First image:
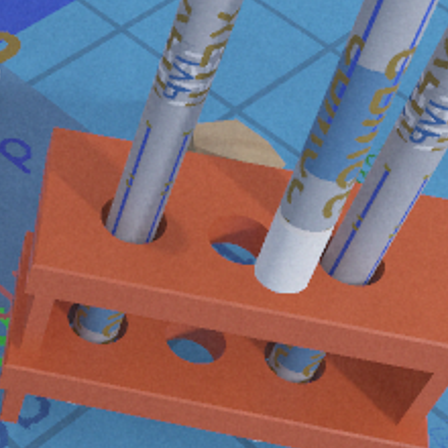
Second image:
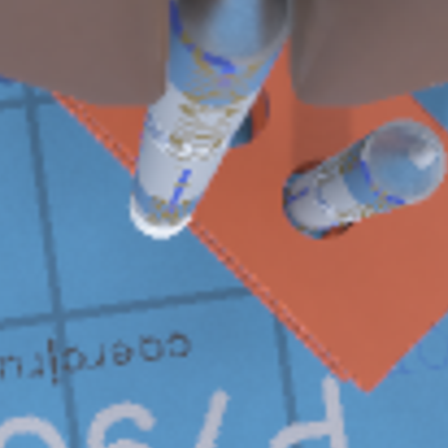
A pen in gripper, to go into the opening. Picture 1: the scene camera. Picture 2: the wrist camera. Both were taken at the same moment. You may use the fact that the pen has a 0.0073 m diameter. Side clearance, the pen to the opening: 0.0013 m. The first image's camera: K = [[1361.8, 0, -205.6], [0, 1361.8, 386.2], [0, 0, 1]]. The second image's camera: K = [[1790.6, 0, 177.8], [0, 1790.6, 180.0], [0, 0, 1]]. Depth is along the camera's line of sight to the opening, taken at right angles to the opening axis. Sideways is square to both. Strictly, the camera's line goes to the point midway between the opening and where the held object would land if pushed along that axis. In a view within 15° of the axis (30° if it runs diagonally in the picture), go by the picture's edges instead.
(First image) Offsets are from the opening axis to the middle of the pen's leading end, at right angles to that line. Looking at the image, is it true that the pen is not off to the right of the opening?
No
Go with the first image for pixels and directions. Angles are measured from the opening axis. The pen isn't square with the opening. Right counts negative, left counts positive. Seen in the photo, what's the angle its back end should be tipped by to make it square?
-2°
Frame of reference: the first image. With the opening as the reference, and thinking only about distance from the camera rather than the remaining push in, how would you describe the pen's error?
Closer to the camera than the target
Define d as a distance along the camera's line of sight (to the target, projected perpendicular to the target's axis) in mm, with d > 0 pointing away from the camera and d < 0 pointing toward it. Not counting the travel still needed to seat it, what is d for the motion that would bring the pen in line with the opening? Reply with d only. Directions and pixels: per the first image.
14
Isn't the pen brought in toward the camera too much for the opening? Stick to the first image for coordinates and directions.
Yes
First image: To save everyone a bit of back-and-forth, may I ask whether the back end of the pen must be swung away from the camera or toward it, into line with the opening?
Toward
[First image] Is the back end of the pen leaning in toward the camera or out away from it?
away
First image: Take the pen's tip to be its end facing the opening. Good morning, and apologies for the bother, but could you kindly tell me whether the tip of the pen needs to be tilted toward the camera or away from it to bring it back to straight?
Away
